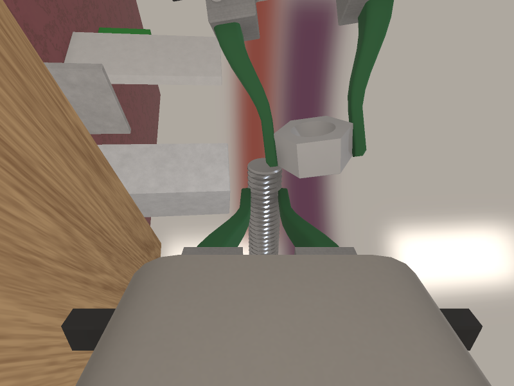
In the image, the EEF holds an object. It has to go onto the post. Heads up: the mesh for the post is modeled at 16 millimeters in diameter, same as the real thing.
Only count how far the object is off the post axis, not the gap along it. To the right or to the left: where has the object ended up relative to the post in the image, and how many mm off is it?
To the right, 20.6 mm
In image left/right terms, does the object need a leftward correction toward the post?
Yes
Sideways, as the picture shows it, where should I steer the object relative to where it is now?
Further left
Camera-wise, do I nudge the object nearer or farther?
farther
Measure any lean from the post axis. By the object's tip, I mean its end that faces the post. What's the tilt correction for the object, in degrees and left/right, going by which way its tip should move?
8° left
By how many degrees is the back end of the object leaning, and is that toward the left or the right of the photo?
8°, toward the left.
